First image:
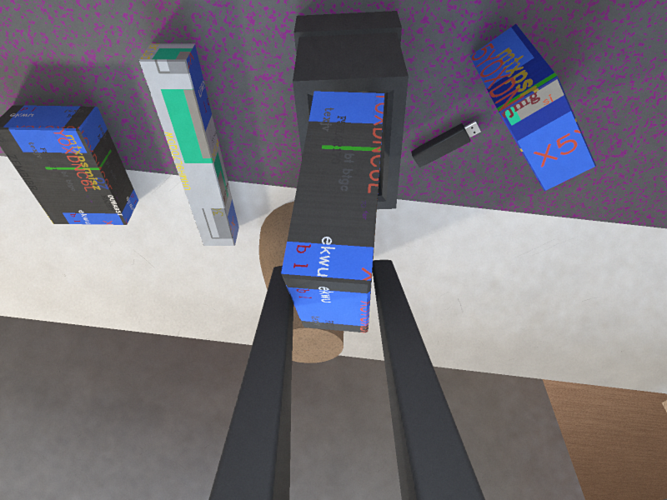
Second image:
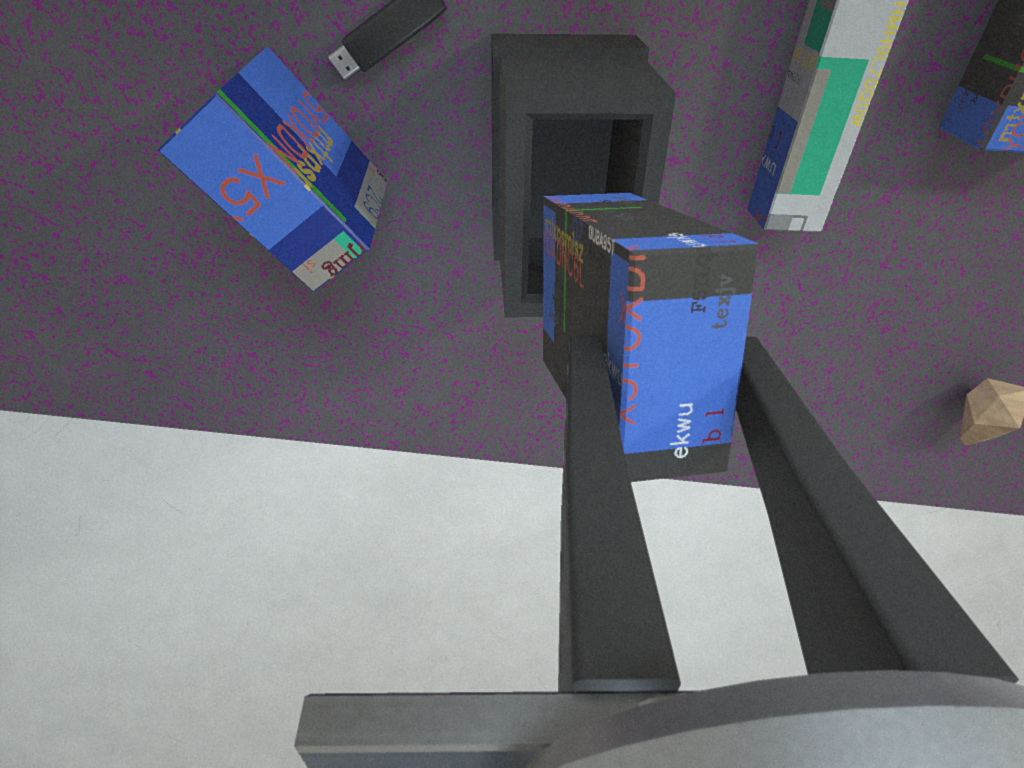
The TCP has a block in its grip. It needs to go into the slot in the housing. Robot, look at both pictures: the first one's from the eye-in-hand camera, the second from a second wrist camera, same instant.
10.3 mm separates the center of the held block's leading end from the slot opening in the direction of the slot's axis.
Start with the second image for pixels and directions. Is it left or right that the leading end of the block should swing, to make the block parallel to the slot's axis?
right

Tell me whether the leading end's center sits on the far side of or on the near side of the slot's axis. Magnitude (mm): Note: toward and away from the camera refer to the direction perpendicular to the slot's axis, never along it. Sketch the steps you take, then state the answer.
The second image: leading end at (583, 279), slot at (581, 217)
The first image: leading end at (350, 138), slot at (351, 153)
Let g be the gap along the axis, d the offset away from the second image's camera, and s the offset to the right in the second image
s ≈ -4.4 mm
In the second image it looks 16.4 mm out along the axis: 0.43 g + 0.9 d + 0.02 s = 16.4
In the first image it looks -5.6 mm out along the axis: 0.57 g - 0.78 d + 0.25 s = -5.6
Solving: g = 10.4 mm, d = 13.4 mm
Answer: far side, 13.4 mm

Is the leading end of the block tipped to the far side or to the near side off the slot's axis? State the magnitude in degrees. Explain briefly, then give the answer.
Leading end at (583, 279)
50 mm back along its center line: (647, 338)
If it were straight, that would be at (615, 390)
The difference has a component of 35.3 px to the near side
At about 3.58 px/mm, that's 35.3 / 3.58 = 9.9 mm
Its rear end leans asin(9.9 / 50) = 11° that way, so its leading end points to the far side
Answer: far side, 11 deg

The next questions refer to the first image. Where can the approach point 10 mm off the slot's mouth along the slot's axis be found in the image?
(352, 167)

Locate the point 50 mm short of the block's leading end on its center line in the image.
(337, 254)

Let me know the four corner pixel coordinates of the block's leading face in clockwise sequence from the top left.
(317, 91), (382, 93), (377, 176), (326, 173)

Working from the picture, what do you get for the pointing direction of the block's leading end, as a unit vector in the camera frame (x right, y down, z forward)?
[0.11, -0.89, 0.45]

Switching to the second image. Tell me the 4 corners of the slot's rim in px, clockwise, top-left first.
(533, 121), (644, 121), (621, 296), (527, 297)

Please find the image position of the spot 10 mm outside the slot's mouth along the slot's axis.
(586, 232)

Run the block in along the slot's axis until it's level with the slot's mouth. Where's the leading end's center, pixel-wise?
(578, 262)

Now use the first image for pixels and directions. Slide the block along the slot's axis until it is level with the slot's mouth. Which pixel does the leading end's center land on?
(350, 124)

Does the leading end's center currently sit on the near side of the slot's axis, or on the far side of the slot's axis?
near side

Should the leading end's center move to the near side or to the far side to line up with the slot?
far side

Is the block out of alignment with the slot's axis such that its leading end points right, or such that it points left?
right
